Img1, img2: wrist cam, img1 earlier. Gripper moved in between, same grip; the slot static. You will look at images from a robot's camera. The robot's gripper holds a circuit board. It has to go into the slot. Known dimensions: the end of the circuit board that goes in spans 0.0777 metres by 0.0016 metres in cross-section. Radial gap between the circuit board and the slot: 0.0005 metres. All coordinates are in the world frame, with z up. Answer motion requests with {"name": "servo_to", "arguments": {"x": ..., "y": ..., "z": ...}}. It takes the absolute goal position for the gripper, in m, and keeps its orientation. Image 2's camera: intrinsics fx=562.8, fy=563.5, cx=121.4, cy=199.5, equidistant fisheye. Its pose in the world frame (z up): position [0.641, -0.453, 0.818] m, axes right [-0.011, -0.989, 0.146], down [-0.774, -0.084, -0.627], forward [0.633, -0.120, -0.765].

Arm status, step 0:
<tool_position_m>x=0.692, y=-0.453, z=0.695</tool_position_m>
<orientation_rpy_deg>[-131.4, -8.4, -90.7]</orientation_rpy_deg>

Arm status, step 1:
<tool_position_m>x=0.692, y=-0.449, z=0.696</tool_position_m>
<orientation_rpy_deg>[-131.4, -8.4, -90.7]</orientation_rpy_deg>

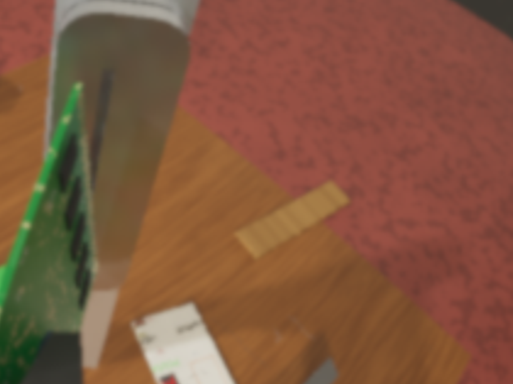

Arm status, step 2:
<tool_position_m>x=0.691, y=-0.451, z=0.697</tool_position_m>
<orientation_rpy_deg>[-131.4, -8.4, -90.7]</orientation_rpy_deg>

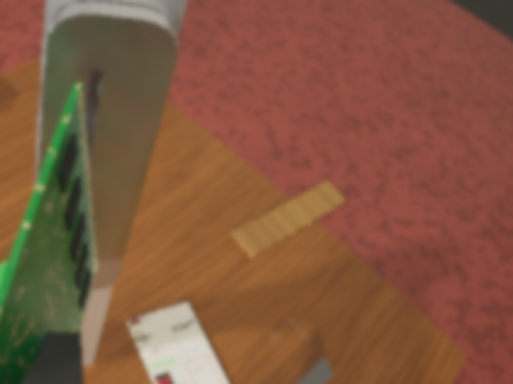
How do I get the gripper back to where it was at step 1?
{"name": "servo_to", "arguments": {"x": 0.692, "y": -0.449, "z": 0.696}}
